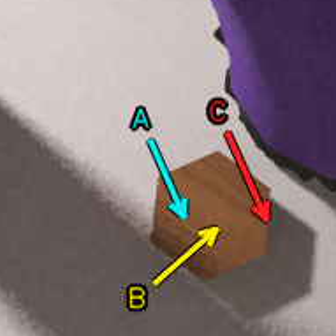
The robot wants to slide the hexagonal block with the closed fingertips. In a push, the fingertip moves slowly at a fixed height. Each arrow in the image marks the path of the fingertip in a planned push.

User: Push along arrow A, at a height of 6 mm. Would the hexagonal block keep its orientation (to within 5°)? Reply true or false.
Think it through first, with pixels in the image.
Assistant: The push goes from (150, 141) to (183, 215).
In the image, it goes mostly down.
The center of mass is at (210, 216).
The push's line passes left of the center of mass.
Pushing down, left of the center of mass, turns it counterclockwise.
Answer: false
